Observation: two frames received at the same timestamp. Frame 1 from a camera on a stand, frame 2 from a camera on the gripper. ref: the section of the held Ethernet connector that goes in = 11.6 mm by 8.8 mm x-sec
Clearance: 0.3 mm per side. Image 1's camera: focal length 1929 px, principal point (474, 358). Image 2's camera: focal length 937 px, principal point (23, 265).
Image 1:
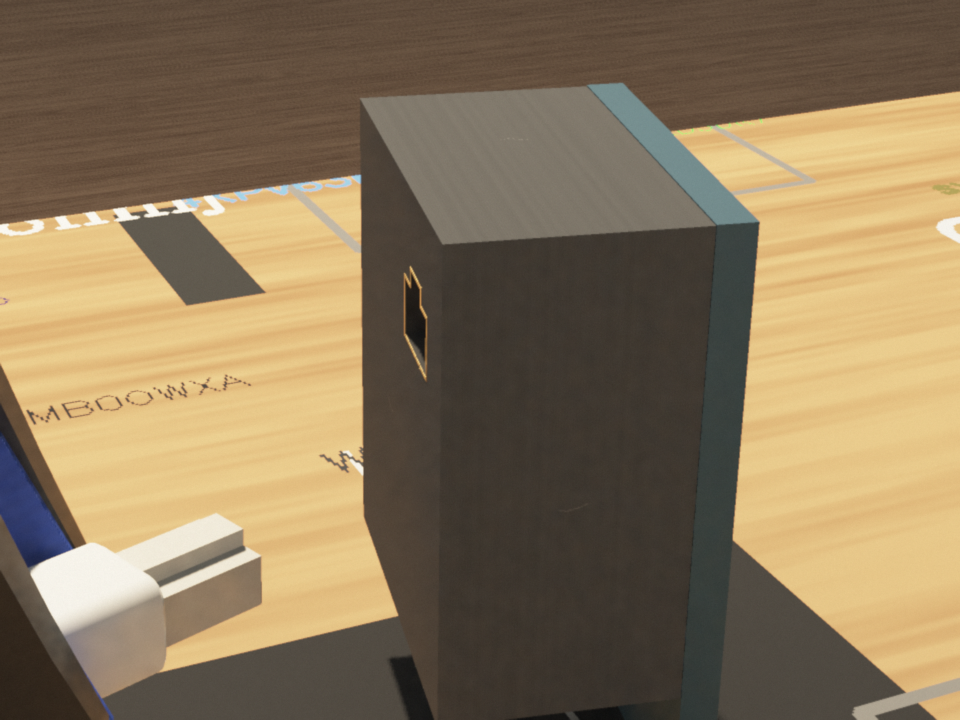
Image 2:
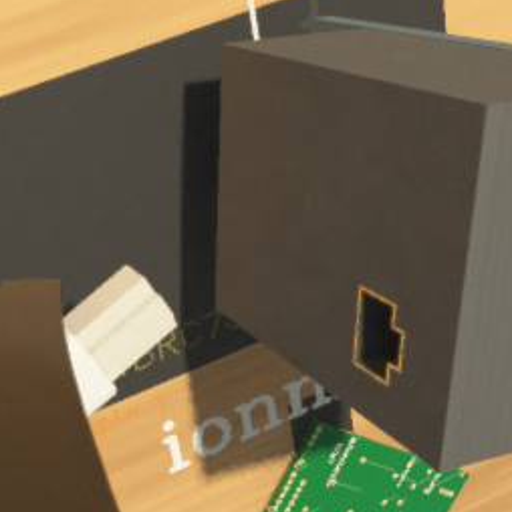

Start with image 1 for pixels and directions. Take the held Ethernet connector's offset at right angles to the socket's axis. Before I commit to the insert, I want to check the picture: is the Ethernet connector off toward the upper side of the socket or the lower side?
It's off toward the lower side in the picture.
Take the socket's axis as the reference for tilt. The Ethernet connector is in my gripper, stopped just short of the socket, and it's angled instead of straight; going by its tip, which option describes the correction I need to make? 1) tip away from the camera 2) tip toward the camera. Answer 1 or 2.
2
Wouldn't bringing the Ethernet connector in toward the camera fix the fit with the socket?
Yes
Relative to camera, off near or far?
Far
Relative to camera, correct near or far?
Near
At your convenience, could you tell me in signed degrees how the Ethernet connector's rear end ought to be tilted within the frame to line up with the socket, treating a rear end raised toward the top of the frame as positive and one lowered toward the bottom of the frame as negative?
+13.4°
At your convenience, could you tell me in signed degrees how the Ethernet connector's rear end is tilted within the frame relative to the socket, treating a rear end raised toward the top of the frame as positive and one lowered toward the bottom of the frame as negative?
-13.4°
